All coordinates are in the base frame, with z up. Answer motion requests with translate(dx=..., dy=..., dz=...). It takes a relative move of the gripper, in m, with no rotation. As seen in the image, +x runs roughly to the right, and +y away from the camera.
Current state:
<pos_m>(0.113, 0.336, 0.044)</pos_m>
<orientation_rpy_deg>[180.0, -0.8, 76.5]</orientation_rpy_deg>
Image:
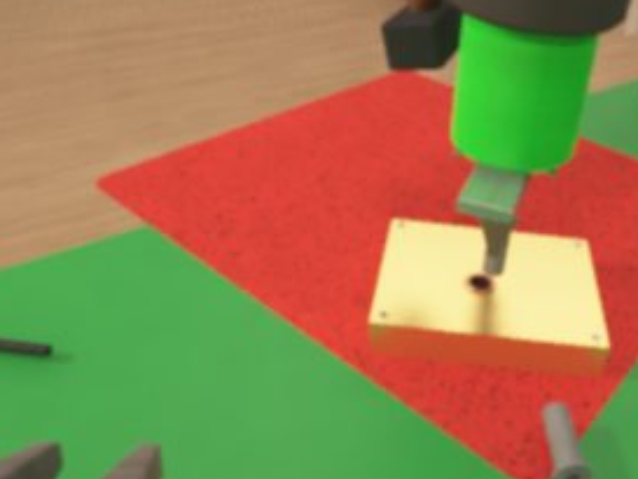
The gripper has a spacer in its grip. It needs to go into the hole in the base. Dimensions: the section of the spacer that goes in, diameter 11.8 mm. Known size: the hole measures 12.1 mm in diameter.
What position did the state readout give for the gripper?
(0.113, 0.336, 0.044)
